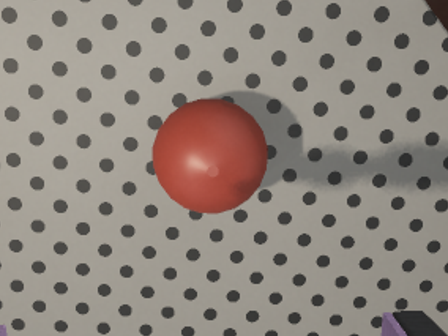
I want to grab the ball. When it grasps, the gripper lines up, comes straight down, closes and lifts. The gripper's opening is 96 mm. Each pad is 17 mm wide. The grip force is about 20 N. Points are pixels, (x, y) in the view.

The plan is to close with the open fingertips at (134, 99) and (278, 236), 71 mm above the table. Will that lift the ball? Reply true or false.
false
